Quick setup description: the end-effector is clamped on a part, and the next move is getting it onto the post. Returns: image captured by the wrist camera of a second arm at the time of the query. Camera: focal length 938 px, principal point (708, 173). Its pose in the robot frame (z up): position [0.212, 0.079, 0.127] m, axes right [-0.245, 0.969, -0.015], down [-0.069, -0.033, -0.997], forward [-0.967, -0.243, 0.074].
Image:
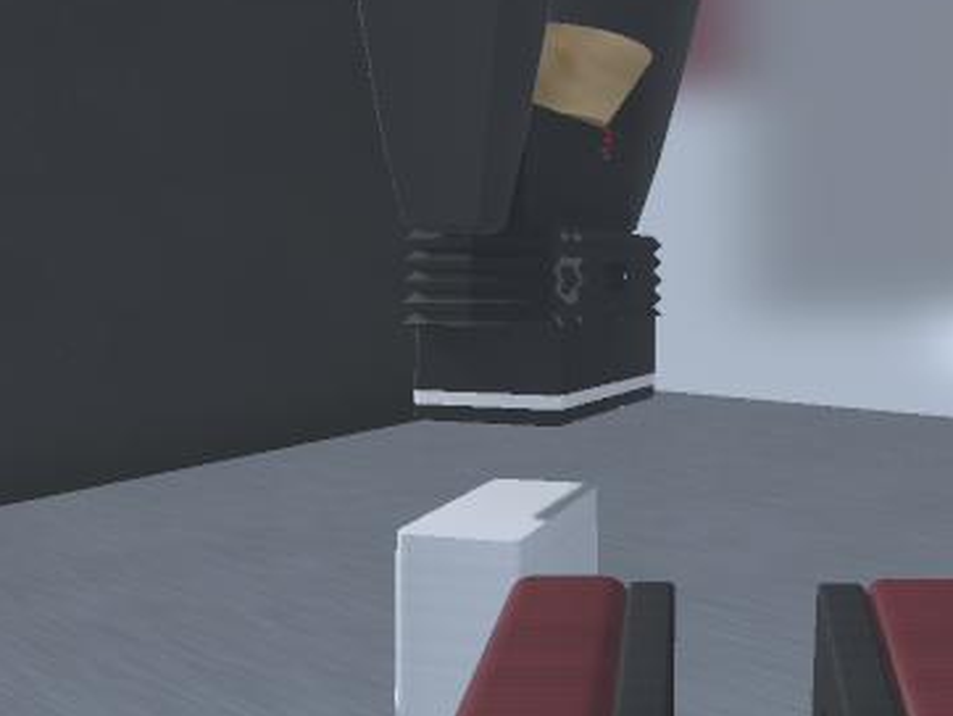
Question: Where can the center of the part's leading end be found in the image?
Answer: (544, 407)
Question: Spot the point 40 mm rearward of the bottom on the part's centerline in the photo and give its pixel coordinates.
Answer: (549, 95)
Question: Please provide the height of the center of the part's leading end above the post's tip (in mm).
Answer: 10 mm
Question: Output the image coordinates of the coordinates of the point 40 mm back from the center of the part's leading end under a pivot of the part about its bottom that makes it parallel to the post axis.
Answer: (543, 93)
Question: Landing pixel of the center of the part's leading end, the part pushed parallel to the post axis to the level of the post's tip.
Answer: (544, 485)
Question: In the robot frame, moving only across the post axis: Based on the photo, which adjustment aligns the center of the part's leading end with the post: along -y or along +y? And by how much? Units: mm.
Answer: 0 mm
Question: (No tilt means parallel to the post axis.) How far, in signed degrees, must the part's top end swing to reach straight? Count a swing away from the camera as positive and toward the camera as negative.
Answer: -2°
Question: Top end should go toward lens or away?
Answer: toward
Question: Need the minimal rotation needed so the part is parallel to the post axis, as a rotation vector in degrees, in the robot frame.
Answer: [0, 2, 0]
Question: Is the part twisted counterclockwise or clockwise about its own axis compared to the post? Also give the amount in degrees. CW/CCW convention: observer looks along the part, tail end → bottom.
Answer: Clockwise, 5°
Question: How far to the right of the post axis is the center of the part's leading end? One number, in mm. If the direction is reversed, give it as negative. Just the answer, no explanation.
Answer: 5
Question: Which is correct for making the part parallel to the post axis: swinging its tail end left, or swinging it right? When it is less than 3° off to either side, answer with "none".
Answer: none
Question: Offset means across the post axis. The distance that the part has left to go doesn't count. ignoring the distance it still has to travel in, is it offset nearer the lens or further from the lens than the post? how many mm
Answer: further from the lens, 9 mm
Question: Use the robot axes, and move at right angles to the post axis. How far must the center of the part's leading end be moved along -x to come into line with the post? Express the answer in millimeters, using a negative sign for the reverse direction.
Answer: -10
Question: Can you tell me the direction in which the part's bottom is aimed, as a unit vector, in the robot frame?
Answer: [0.04, 0.00, -1.00]
